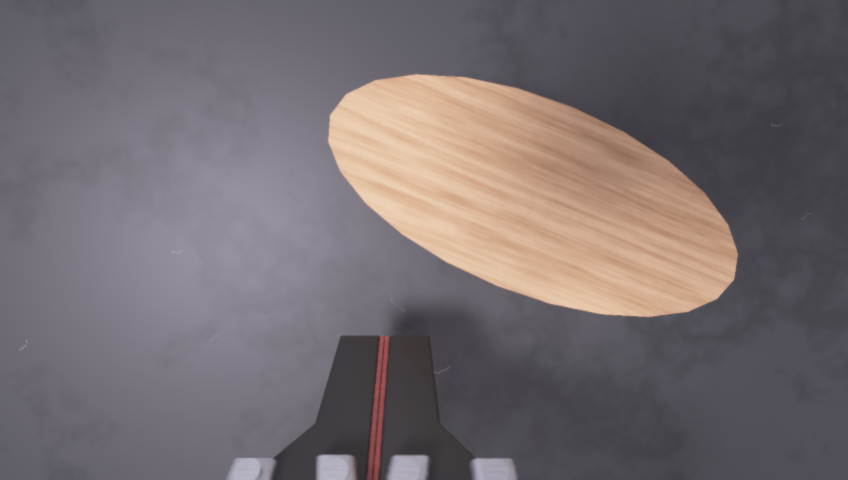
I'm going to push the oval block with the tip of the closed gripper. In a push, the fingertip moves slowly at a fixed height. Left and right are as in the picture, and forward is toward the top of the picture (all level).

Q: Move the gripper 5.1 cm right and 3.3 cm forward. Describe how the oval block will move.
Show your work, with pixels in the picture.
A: The push goes from [386, 348] to [613, 204].
In the picture, it goes mostly right.
The center of mass is at [518, 197].
The push's line passes below the center of mass.
Pushing right, below the center of mass, turns it counterclockwise.
Answer: It slides, and turns counterclockwise by about 35° (seen from above).

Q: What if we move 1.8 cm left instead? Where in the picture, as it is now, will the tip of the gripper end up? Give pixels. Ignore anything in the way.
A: [308, 349]
